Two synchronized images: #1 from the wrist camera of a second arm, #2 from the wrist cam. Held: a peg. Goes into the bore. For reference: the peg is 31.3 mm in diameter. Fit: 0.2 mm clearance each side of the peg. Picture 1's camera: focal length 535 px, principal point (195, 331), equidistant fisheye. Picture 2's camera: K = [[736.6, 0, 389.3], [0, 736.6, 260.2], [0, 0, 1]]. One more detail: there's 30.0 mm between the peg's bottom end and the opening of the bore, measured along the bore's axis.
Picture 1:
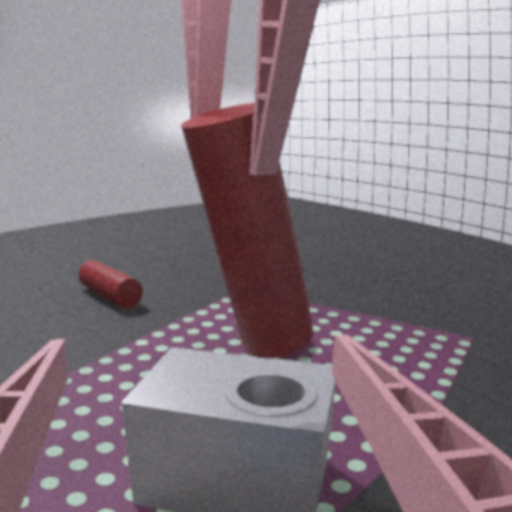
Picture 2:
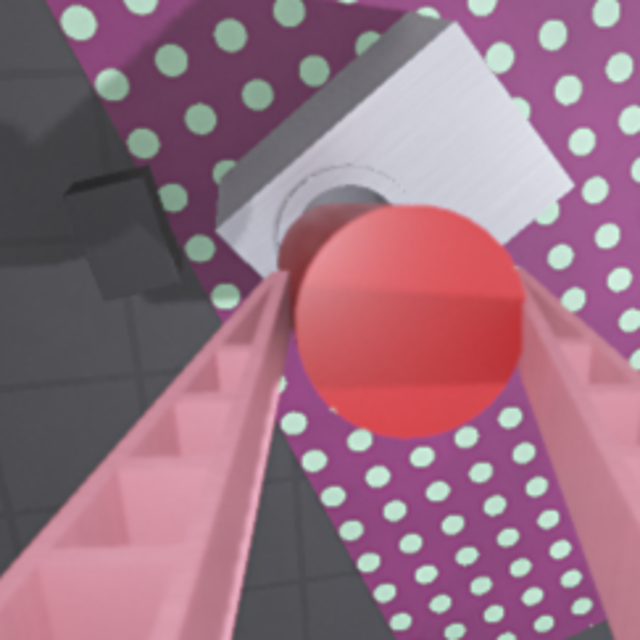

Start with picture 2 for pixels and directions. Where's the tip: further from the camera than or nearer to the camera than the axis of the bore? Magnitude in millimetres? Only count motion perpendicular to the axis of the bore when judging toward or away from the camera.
5.5 mm nearer

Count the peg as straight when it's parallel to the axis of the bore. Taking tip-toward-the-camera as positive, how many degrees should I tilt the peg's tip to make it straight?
16 degrees

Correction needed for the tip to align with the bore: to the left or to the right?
right

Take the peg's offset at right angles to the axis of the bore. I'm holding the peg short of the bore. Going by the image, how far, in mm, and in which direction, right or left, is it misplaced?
5.5 mm, left
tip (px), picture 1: (277, 336)
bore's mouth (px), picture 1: (271, 390)
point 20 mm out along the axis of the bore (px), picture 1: (272, 350)
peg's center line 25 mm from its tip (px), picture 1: (265, 285)
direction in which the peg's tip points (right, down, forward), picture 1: [0.26, 0.82, 0.51]
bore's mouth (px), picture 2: (348, 235)
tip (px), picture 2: (338, 263)
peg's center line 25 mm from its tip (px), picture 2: (349, 272)
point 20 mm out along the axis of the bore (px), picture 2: (358, 259)
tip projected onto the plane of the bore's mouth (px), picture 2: (325, 226)
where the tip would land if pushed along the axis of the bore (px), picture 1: (274, 398)
